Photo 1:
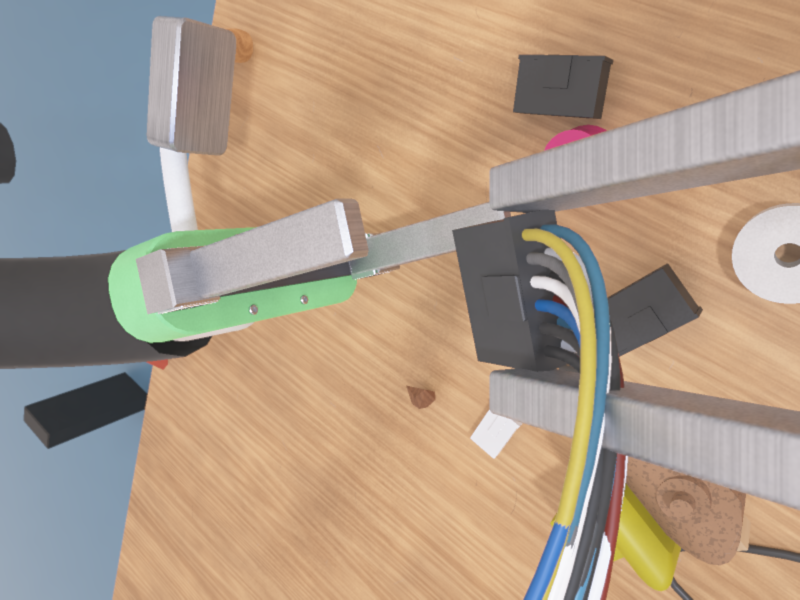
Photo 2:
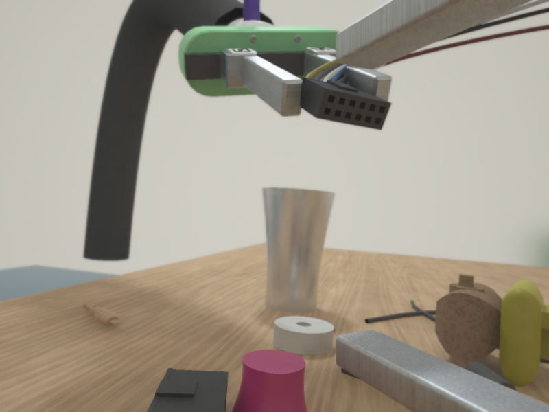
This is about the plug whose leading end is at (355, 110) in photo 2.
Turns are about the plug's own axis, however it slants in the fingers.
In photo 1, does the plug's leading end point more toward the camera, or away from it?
away
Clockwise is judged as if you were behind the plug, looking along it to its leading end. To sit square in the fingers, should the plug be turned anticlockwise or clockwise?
clockwise
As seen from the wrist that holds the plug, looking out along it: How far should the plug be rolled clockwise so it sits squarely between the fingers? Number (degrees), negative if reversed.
13
